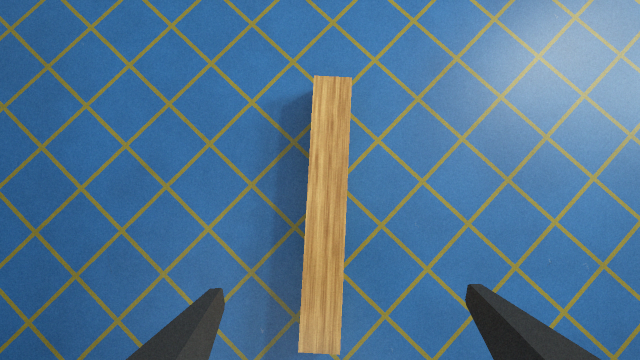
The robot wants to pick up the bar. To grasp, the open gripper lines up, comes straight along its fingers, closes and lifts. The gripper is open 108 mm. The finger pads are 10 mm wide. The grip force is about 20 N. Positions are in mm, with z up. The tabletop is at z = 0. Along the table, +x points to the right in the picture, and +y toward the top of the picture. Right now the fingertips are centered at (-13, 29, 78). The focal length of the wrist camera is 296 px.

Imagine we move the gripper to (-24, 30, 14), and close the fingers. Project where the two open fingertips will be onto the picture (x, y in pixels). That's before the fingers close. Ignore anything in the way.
(238, 267) and (402, 264)

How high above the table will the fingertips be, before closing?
14 mm

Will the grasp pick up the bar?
Yes.

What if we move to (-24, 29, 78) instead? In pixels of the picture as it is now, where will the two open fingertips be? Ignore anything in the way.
(199, 296) and (442, 292)

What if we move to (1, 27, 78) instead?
(255, 301) and (497, 297)

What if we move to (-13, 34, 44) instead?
(244, 270) and (436, 267)

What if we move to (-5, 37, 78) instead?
(243, 278) and (484, 274)

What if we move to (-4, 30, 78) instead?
(244, 295) and (487, 291)

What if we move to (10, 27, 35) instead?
(286, 279) and (470, 276)

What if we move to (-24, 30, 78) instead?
(198, 295) and (441, 291)
